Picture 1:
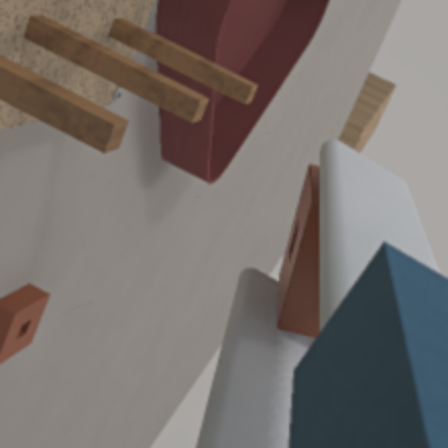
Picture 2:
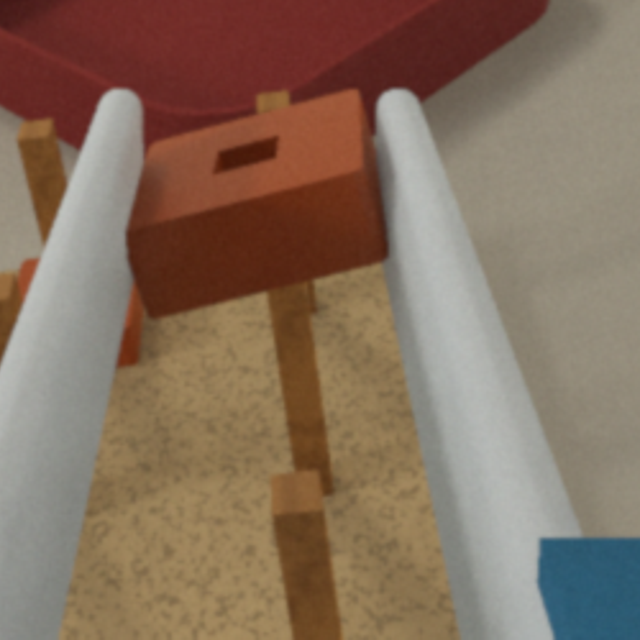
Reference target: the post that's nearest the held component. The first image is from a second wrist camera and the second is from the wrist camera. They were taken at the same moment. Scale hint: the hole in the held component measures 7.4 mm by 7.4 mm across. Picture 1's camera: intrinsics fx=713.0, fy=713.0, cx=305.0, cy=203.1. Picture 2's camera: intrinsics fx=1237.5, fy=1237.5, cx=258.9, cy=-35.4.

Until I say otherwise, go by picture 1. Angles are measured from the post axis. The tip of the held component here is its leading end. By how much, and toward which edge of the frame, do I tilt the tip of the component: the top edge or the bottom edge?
14° toward the top edge

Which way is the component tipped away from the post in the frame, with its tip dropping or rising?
dropping

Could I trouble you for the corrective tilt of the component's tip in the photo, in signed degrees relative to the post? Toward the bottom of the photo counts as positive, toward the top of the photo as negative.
-14°

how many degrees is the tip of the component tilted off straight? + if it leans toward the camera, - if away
+10°

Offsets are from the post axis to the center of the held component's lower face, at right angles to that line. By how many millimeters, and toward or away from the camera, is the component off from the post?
1 mm toward the camera.

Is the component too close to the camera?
Yes.

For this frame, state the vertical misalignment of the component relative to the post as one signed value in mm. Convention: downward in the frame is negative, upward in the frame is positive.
-2 mm

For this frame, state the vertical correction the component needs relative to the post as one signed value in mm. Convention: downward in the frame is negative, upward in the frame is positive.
+2 mm

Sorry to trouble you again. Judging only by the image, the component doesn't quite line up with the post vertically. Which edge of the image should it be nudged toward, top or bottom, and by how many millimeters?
Top, 2 mm
